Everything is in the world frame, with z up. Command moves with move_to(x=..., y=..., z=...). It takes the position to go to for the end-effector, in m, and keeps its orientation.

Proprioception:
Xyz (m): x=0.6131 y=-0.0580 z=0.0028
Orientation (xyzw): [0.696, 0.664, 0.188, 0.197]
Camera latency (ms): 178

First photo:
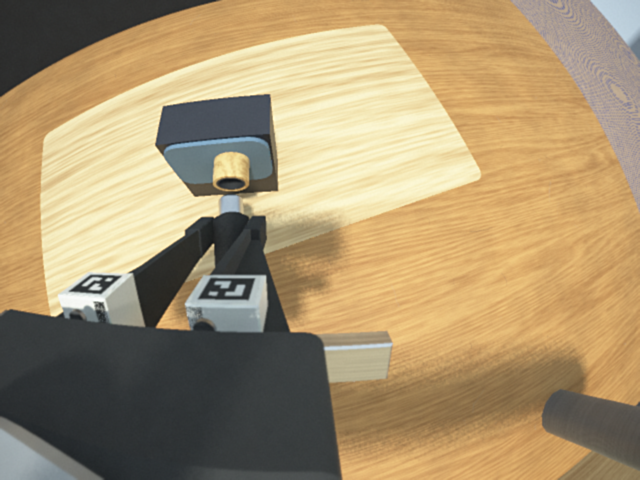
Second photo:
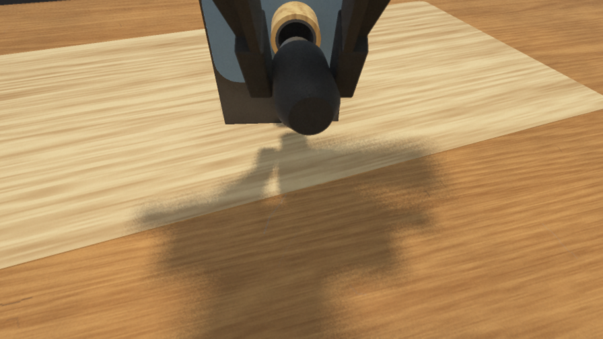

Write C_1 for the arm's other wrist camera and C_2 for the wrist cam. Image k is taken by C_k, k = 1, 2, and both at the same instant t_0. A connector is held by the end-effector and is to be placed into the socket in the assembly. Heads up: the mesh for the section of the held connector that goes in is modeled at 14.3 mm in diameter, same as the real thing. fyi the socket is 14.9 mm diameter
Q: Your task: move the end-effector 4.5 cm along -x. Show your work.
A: Now at x=0.6131 y=-0.0580 z=0.0028
Move by x=-0.0450 y=0.0000 z=0.0000
x: 0.6131 - 0.0450 = 0.5681
y: -0.0580 + 0.0000 = -0.0580
z: 0.0028 + 0.0000 = 0.0028
Answer: move_to(x=0.5681, y=-0.0580, z=0.0028)
